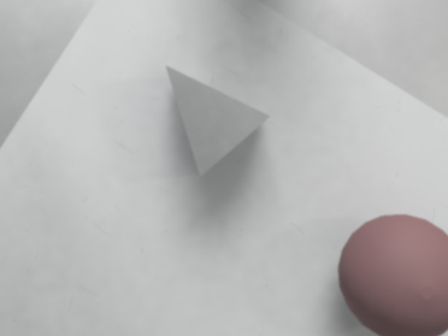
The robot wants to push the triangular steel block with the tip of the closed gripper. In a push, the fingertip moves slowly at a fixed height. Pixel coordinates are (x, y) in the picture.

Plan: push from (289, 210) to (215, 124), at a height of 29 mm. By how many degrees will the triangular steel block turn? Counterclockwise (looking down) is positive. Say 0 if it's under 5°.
0
